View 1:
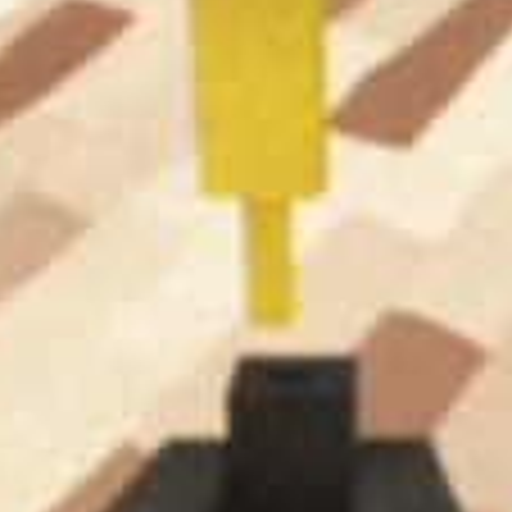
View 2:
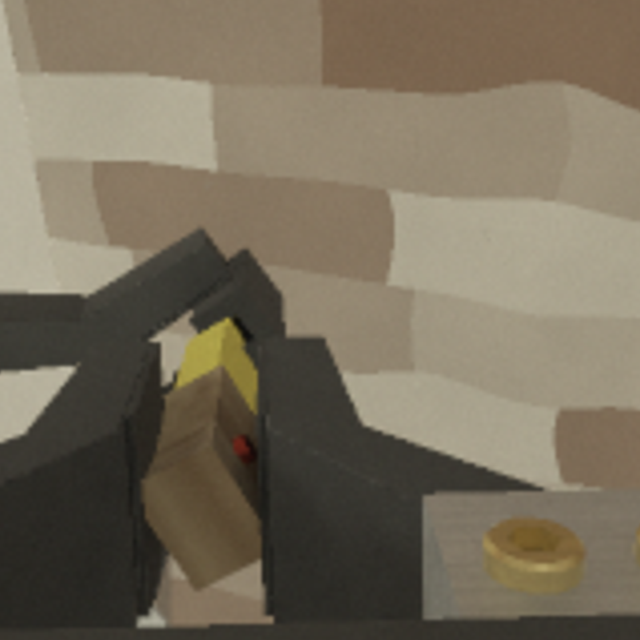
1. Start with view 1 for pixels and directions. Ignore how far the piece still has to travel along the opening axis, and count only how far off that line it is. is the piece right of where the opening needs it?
no

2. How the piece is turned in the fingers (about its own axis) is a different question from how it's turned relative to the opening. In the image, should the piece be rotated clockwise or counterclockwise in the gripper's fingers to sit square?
clockwise

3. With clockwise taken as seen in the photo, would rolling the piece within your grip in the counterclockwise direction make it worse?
Yes

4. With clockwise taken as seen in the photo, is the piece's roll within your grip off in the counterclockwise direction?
Yes
